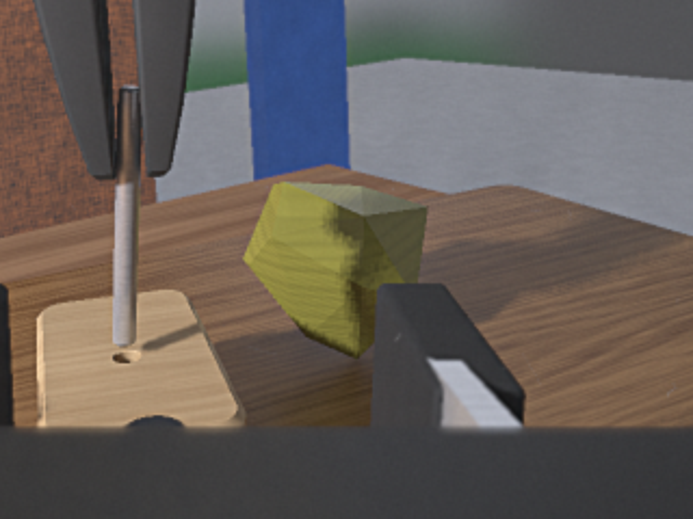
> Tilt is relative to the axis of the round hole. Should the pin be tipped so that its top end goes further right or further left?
left

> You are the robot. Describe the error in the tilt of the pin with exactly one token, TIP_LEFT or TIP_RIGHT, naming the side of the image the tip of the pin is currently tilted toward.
TIP_LEFT

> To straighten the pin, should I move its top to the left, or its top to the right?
Top to the left
